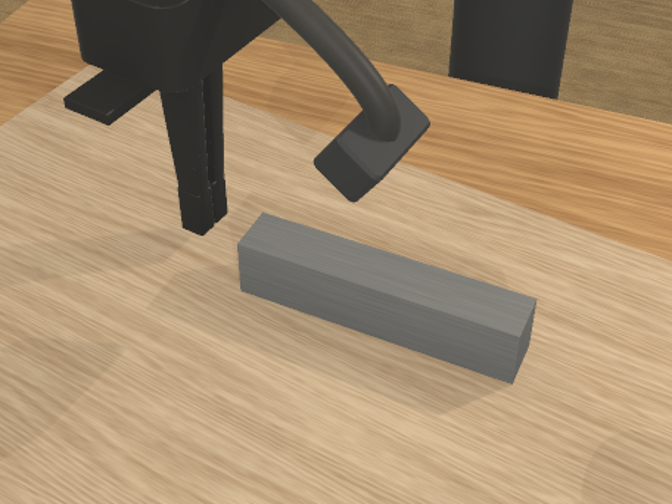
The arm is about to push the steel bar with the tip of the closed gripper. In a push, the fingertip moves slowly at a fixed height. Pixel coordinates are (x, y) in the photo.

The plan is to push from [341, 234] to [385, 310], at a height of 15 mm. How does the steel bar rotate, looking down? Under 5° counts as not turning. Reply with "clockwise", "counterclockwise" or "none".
counterclockwise
